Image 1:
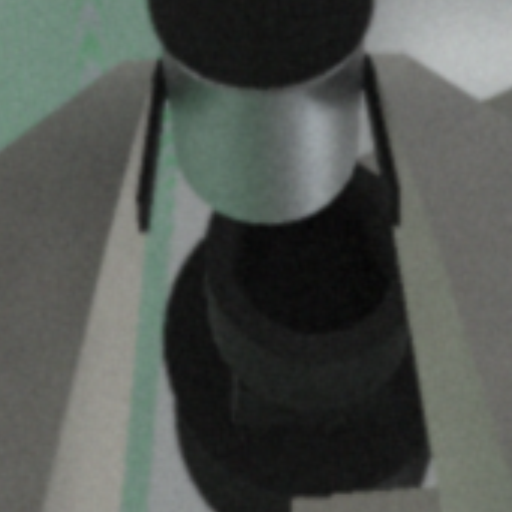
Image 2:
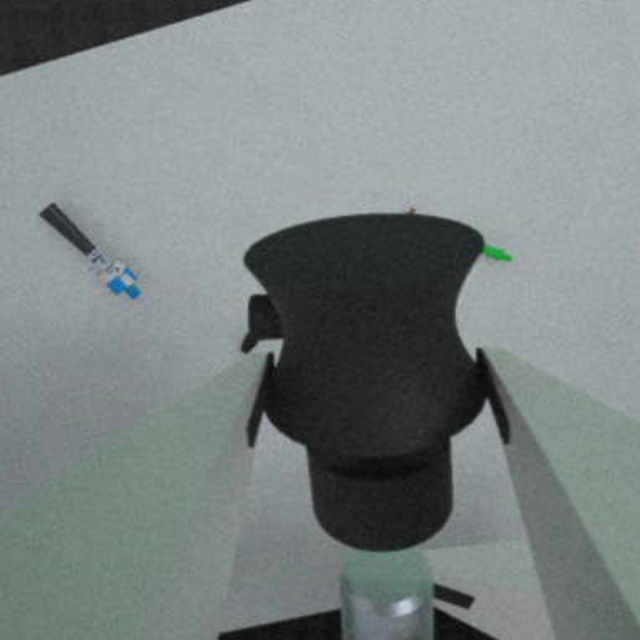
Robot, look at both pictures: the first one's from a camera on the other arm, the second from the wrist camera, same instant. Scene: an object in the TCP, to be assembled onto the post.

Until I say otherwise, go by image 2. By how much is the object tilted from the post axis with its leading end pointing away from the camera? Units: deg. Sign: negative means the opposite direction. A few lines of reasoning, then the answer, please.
If it were straight, the object would be seen about 48° from end-on
It's seen about 49° from end-on
Its rear end leans 49 - 48 = 1° farther from the camera, so its leading end points closer to the camera
Final answer: -1
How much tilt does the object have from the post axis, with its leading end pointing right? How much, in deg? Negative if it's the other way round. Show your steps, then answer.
Leading end at (382,497)
50 mm back along its center line: (367,309)
If it were straight, that would be at (376,310)
The difference has a component of 8.5 px left
At about 4.53 px/mm, that's 8.5 / 4.53 = 1.9 mm
Its rear end leans asin(1.9 / 50) = 2° that way, so its leading end points right
Final answer: 2
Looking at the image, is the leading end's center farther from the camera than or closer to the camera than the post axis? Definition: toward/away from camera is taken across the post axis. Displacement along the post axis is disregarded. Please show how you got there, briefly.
Image 2: leading end at (382,497), post at (385,568)
Image 1: leading end at (312,248), post at (266,145)
Let g be the gap along the axis, d the offset away from image 2's camera, and s the offset to the right in image 2
s ≈ -0.2 mm
In image 2 it looks 15.0 mm out along the axis: 0.68 g + 0.73 d = 15.0
In image 1 it looks 6.6 mm across the axis (right is positive): -1.0 d + 0.01 s = 6.6
Solving: g = 29.1 mm, d = -6.6 mm
Final answer: closer
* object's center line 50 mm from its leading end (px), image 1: (305,373)
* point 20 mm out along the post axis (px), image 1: (268,220)
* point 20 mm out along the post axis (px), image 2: (383,507)
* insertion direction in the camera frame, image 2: [0.05, 0.96, 0.29]
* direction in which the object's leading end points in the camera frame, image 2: [0.09, 0.96, 0.27]
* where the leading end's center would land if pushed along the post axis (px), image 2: (385,589)
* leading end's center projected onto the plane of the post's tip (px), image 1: (313,143)
